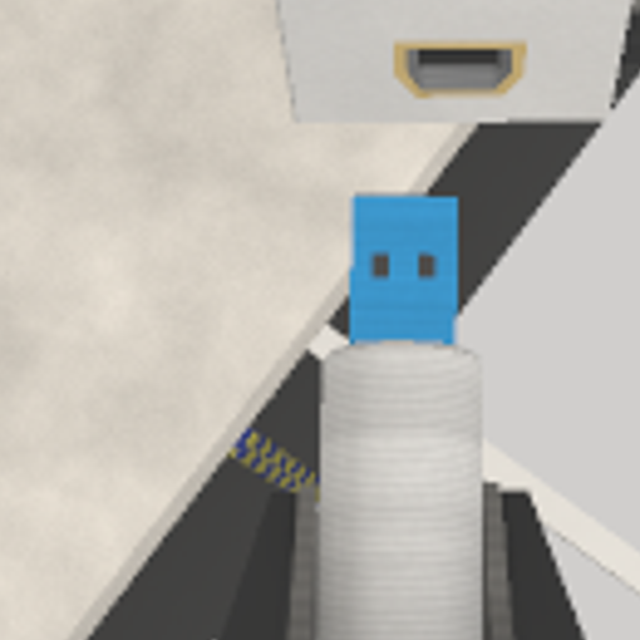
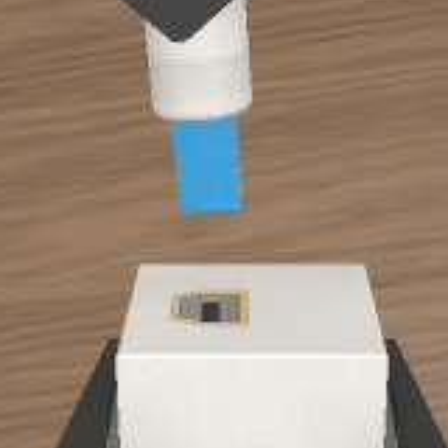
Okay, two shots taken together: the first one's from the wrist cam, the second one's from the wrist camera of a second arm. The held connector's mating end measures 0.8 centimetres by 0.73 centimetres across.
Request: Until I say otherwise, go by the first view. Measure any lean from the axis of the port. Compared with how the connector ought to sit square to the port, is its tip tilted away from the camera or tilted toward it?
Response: Toward it

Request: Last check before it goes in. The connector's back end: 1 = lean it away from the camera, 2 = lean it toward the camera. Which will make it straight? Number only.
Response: 2

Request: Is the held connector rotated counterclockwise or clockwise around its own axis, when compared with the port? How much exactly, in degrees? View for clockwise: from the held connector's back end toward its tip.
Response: clockwise, 1°

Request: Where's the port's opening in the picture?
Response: (459, 70)

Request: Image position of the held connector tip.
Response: (404, 209)

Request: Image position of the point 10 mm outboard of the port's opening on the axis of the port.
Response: (460, 184)

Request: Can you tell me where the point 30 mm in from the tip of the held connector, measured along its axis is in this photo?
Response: (400, 595)

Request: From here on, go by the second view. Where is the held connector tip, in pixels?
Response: (211, 202)

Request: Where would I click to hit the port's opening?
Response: (210, 307)

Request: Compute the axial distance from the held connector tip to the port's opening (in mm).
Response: 12 mm

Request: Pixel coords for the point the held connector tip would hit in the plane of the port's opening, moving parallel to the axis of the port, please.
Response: (212, 292)

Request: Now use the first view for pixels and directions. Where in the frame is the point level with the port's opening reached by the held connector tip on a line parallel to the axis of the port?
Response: (404, 69)

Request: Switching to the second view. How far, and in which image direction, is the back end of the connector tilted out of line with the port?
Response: 4° to the left
